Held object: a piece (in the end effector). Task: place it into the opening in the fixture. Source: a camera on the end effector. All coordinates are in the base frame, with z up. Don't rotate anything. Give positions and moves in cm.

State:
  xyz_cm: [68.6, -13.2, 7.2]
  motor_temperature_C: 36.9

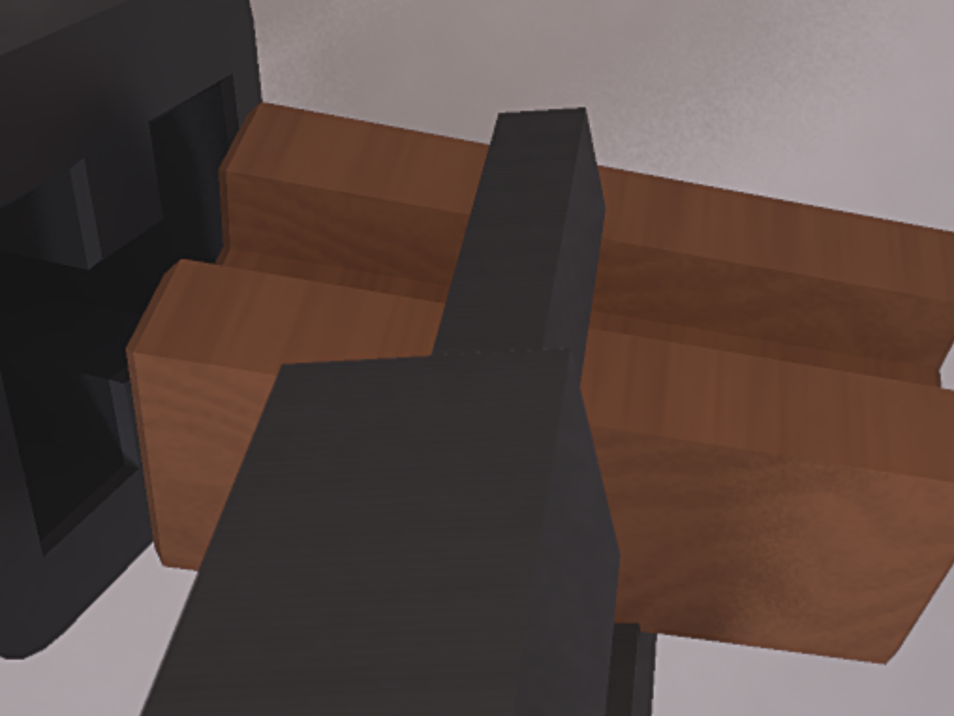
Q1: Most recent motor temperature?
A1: 36.9 C
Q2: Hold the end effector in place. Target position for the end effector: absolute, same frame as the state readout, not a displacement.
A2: [68.6, -13.2, 7.2]
